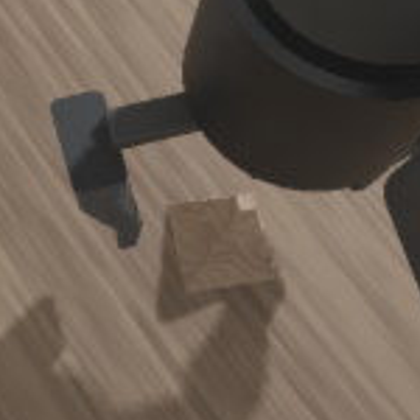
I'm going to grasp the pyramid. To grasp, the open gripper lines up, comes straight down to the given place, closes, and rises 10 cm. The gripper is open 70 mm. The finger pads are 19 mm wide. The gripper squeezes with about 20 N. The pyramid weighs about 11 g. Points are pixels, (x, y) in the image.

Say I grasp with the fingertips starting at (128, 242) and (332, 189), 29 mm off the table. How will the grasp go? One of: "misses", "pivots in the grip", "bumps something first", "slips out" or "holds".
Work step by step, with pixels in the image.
Way in: clear.
The fingers overlap it by 16 mm from their tips.
Width at the pads: 15 mm
Once gripped, the pads press on it about 15° from head-on.
Weight: about 11 g
Center of mass: (227, 230), 0 mm horizontally from the middle of where it's gripped
The pads can hold that.
Answer: holds
